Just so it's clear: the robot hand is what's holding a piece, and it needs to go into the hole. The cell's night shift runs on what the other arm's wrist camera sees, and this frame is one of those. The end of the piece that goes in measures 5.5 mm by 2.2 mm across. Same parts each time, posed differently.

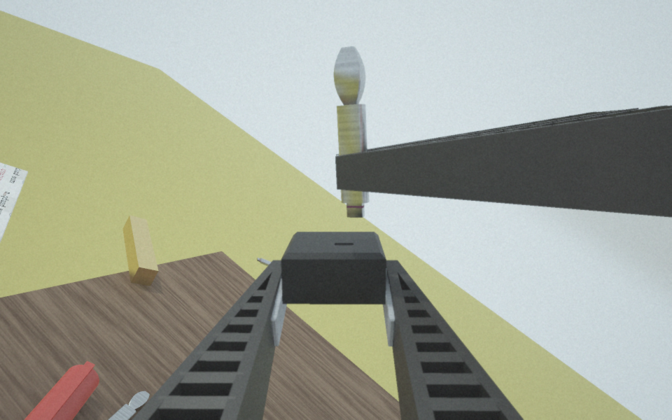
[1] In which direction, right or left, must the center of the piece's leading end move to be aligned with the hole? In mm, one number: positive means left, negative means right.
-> 3.9

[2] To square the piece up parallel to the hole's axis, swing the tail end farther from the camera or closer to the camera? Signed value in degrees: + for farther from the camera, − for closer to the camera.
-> -0.1

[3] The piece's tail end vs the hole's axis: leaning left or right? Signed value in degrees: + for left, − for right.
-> 2.6

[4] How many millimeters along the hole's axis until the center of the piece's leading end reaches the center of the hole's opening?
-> 9.0 mm

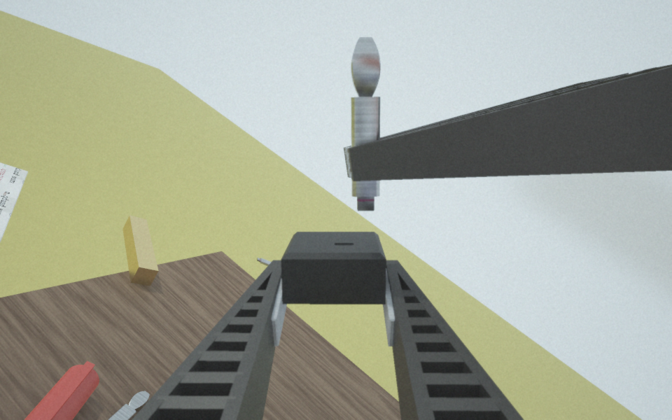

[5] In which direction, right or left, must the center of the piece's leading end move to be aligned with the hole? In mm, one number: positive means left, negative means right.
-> 7.1

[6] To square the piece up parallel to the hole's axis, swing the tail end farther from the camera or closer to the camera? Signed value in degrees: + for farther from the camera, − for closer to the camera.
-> 2.1

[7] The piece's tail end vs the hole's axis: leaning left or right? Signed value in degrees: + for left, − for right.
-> 0.5

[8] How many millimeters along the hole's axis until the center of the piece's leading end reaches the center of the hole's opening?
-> 11.3 mm

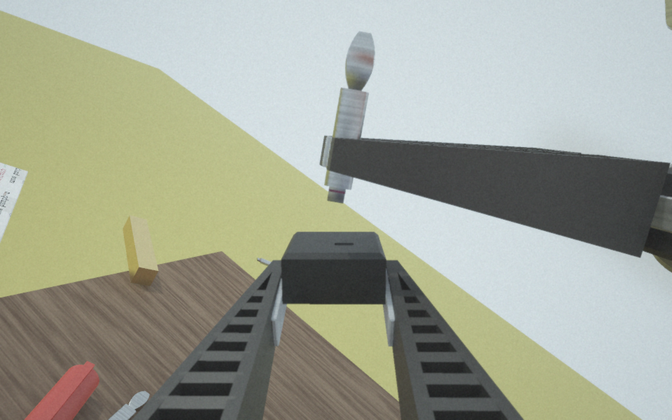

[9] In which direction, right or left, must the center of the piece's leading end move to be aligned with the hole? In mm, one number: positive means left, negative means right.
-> -2.8

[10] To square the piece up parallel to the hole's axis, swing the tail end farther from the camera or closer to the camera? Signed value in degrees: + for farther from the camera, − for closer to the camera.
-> 0.1

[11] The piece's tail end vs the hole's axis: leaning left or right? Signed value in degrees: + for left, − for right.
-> -10.2

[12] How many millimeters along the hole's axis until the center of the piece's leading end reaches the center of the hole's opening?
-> 14.0 mm

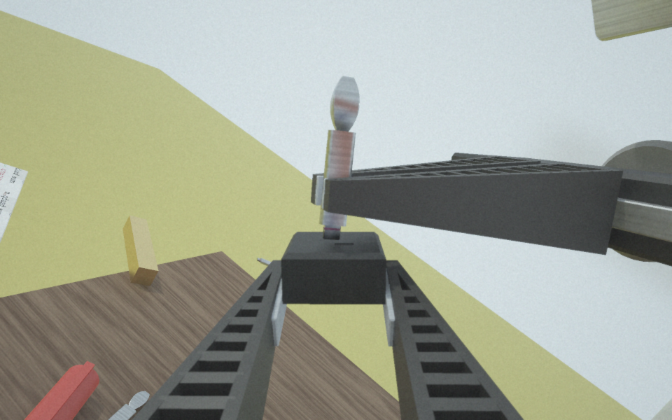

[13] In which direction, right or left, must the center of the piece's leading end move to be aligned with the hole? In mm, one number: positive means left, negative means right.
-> -4.3

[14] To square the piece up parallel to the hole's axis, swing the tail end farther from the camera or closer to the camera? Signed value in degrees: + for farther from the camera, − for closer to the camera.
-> -3.8

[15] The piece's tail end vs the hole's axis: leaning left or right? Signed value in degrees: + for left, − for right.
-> -6.2

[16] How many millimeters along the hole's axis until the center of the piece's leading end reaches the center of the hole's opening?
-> 1.3 mm

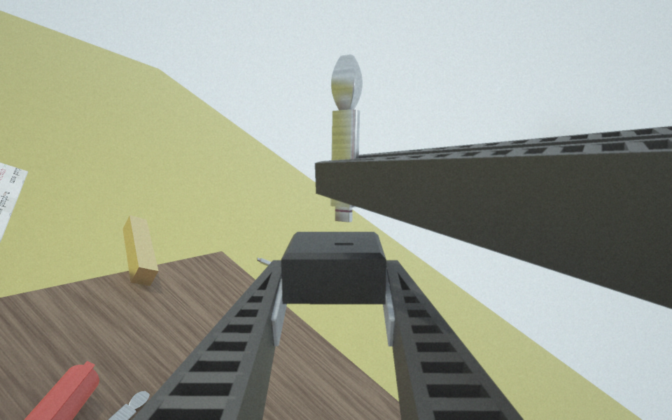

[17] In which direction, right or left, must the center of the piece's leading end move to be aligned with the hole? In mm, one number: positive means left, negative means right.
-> -0.1

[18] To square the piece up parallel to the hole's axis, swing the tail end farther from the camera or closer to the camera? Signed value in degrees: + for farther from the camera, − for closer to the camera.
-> -5.5

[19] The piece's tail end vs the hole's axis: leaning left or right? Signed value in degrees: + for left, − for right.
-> -1.5

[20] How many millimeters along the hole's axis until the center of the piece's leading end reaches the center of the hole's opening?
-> 7.6 mm

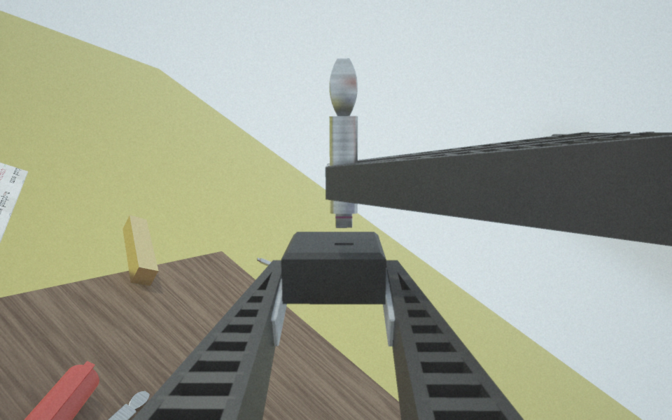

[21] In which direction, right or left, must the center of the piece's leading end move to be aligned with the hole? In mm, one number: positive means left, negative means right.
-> 0.0

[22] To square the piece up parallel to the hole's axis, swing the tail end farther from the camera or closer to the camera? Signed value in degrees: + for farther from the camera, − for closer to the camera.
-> 0.0

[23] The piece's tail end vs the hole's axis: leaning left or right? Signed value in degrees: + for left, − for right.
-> 0.0

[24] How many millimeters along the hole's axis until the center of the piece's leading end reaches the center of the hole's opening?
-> 5.6 mm

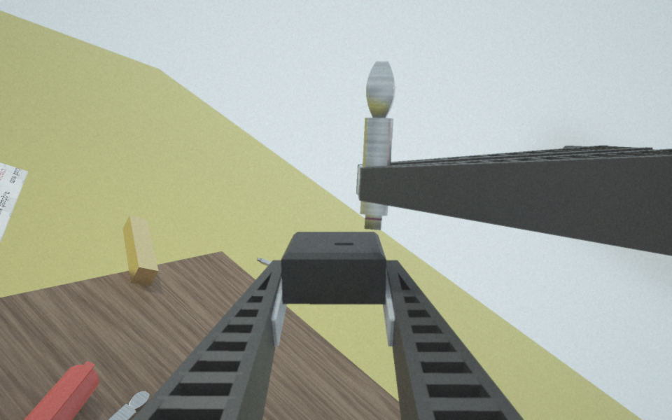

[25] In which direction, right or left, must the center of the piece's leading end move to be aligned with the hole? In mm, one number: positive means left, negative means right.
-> 9.5

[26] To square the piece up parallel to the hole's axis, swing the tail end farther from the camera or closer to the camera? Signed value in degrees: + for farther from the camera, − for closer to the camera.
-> -2.3

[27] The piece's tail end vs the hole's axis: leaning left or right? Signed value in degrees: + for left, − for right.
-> -2.7

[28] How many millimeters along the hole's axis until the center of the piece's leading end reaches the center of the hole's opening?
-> 5.0 mm

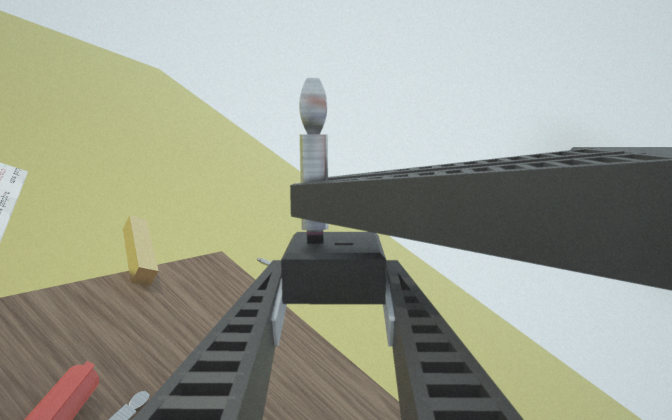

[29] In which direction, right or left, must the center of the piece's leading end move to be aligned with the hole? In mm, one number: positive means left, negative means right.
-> -9.5

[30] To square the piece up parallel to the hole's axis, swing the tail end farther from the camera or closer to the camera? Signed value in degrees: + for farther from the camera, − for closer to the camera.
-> 0.0

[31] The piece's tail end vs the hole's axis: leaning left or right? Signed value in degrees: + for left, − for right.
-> 0.0

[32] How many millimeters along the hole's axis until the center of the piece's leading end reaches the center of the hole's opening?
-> 0.1 mm
